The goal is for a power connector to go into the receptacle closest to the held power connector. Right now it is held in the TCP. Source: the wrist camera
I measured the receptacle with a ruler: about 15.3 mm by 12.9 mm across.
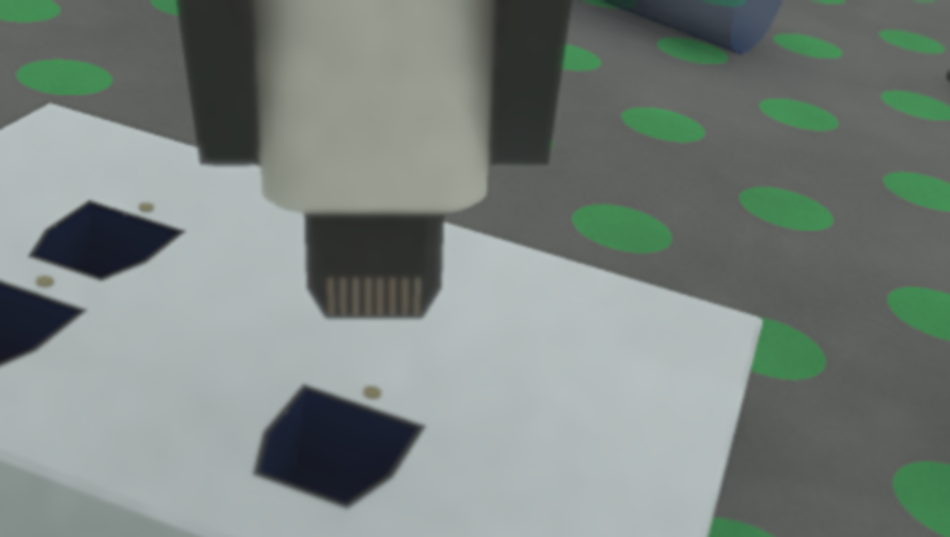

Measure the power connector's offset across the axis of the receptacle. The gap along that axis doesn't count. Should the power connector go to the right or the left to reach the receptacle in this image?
The left
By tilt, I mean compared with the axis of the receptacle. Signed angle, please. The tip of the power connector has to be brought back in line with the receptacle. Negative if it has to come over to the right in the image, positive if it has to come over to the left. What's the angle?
8°
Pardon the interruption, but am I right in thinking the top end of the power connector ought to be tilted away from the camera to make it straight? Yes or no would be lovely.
No
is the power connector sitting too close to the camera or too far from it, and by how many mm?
too far from the camera, 4.2 mm
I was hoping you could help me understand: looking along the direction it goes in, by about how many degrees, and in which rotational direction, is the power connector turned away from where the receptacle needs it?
21° counterclockwise
